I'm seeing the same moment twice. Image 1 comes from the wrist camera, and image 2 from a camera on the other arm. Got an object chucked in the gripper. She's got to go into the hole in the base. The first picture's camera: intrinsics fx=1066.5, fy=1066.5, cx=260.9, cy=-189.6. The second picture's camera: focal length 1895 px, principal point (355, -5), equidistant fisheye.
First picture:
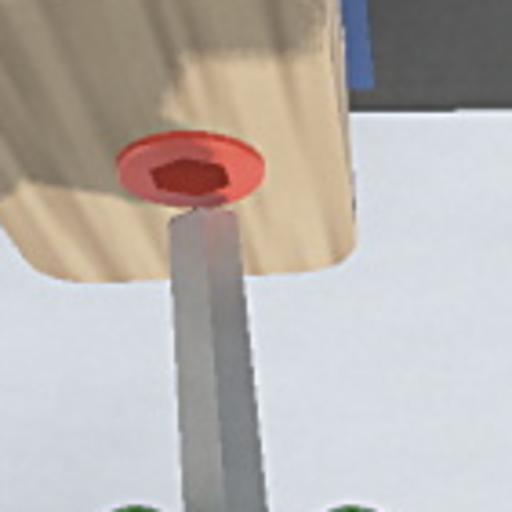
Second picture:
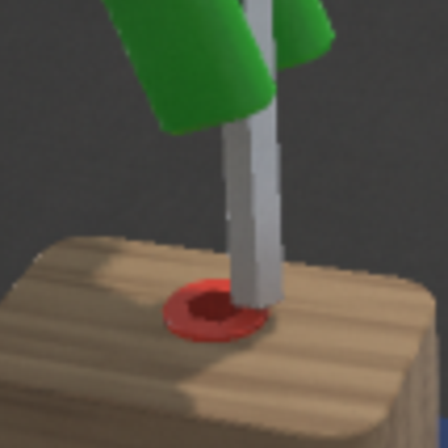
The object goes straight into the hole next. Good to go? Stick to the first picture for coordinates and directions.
No. Swing the object's rear end 6 degrees to the left and 3 degrees further from the camera, pivoting on its leading end. Twist it 8 degrees anticlockwise, as seen from its rear end. Move the object 1.5 mm to the left and 6.3 mm nearer to the camera. Then guide it straight in.
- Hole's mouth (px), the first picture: (190, 177)
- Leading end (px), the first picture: (202, 222)
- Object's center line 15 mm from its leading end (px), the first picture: (214, 367)
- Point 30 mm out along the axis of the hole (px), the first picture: (175, 509)
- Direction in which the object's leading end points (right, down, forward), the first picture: [-0.11, -0.67, 0.73]
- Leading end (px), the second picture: (257, 299)
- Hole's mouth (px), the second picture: (215, 305)
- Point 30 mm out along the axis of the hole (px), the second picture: (202, 122)
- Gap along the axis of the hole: 2.0 mm
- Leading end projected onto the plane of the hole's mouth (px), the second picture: (258, 310)
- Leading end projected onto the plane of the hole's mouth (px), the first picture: (203, 204)
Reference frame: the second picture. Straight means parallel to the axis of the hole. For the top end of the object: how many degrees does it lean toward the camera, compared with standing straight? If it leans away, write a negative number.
-7°
